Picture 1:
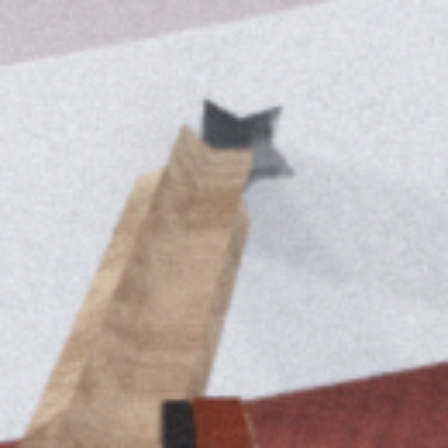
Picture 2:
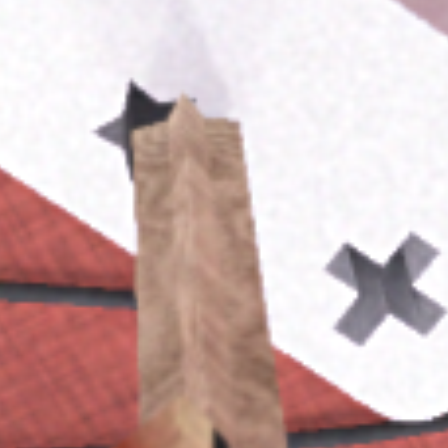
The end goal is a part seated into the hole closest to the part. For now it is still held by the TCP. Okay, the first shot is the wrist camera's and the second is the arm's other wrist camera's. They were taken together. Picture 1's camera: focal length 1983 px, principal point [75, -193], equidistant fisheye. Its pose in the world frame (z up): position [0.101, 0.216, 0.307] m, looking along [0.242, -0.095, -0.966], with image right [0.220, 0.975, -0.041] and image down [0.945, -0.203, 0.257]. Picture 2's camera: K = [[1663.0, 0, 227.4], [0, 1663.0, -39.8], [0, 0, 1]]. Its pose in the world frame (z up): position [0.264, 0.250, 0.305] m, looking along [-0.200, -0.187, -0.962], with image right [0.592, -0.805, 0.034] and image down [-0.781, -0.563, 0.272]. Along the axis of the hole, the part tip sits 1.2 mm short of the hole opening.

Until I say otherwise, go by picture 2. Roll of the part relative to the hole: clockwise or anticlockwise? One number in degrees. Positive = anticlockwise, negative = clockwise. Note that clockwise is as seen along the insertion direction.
-12.7

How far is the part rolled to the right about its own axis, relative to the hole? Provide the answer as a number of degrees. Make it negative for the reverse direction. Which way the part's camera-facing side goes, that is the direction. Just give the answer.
12.7

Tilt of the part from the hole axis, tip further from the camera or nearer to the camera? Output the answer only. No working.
Nearer

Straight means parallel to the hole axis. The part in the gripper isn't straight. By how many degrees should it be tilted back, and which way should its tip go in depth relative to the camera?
9.1°, tip away from the camera

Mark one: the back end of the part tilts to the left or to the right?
right

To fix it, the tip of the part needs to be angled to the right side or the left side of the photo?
It needs to be angled to the right side.

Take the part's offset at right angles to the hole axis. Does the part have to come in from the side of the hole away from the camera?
Yes

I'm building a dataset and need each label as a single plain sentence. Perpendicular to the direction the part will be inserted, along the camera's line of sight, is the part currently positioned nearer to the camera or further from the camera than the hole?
It is positioned further from the camera.

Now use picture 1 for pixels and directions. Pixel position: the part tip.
[200, 181]

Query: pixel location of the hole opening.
[236, 151]

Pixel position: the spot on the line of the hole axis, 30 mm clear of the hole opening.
[246, 275]

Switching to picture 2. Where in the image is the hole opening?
[148, 131]

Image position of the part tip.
[187, 140]

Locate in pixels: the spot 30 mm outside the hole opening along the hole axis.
[145, 228]

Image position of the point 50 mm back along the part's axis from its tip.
[208, 388]

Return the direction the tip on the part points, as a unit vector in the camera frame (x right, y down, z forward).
[-0.07, -0.42, 0.91]

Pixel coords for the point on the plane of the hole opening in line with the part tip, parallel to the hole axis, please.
[187, 137]

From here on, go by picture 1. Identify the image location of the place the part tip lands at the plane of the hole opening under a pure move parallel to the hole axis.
[200, 177]
